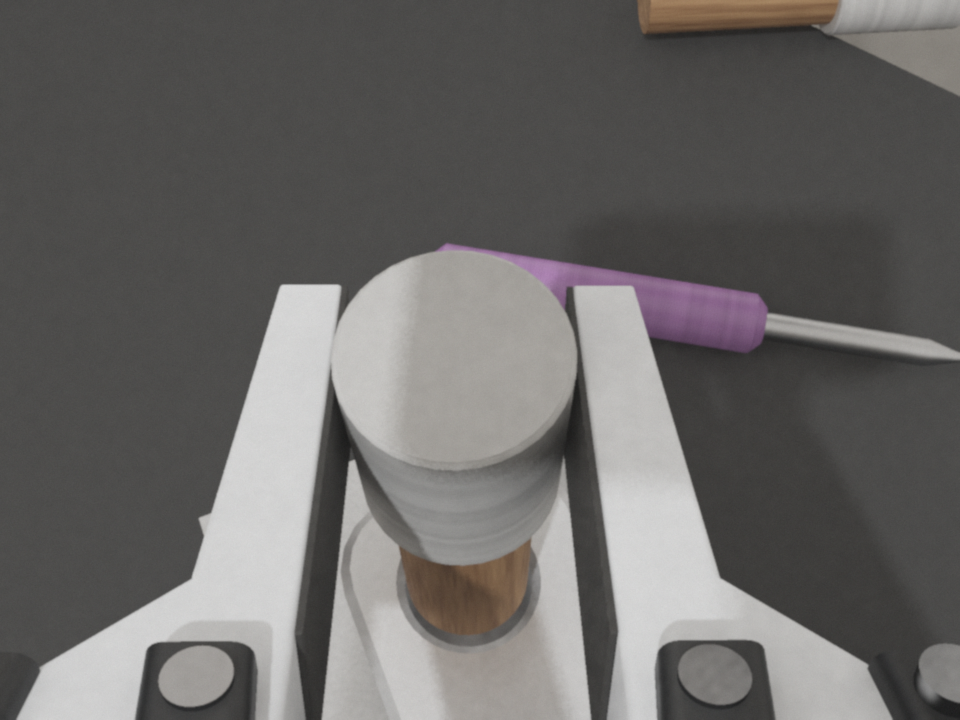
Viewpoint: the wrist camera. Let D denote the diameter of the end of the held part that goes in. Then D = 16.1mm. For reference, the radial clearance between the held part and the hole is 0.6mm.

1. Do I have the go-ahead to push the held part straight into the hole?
Yes. It's lined up and straight, so guide it straight in.
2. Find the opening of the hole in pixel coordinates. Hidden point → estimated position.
(468,580)
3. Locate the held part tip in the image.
(467,575)
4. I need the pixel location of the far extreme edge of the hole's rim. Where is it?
(465,519)
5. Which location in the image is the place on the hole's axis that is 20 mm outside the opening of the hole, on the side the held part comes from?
(466,534)
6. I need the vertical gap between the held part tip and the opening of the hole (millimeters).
1.9 mm
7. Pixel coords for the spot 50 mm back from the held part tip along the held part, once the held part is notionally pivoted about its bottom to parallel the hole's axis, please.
(459,427)
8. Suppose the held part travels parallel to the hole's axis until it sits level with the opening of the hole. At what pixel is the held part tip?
(467,578)
